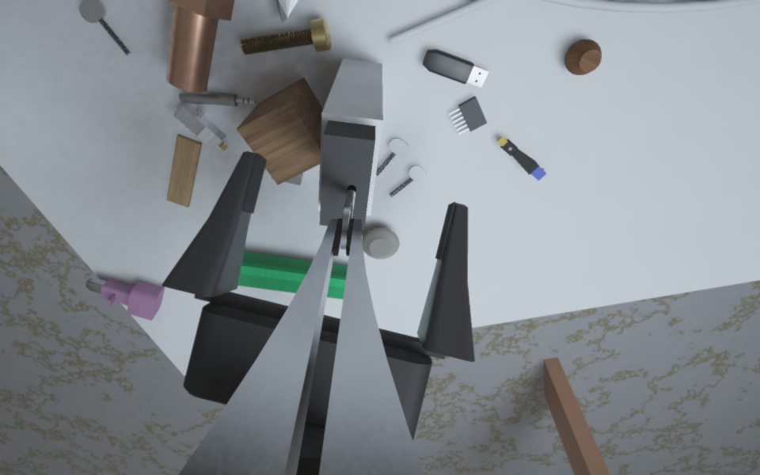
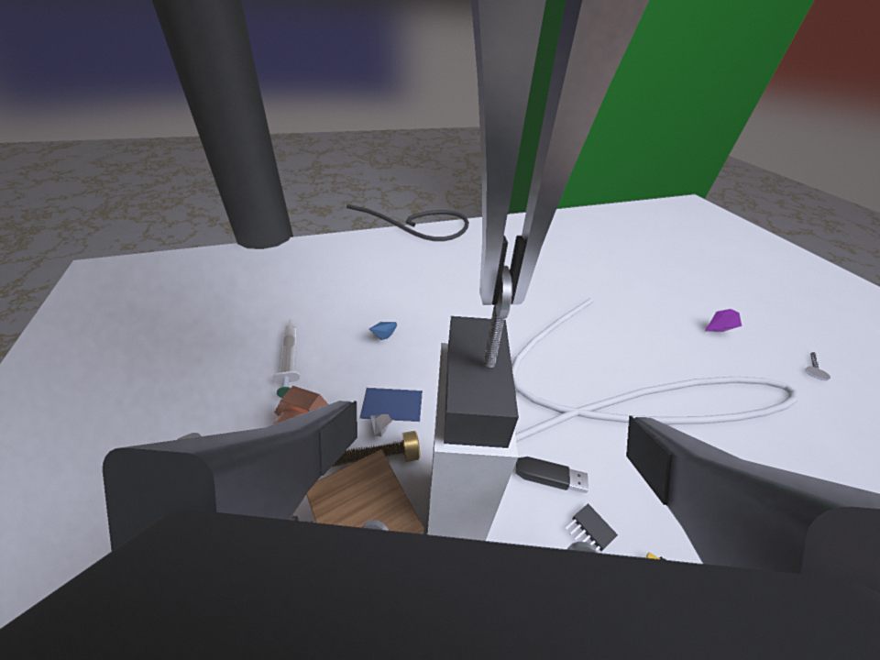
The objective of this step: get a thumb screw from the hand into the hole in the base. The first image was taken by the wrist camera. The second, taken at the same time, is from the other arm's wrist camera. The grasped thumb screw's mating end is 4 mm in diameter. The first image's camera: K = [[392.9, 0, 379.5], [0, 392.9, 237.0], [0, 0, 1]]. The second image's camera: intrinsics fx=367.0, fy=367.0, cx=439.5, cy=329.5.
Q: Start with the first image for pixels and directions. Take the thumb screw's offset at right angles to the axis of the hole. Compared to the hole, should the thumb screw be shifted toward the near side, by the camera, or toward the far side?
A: Toward the near side, 1.5 mm.

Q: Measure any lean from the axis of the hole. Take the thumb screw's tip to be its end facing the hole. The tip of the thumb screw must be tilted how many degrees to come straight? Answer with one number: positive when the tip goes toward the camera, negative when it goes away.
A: +2°

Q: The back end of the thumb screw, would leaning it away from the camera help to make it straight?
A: Yes

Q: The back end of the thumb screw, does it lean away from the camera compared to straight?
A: No
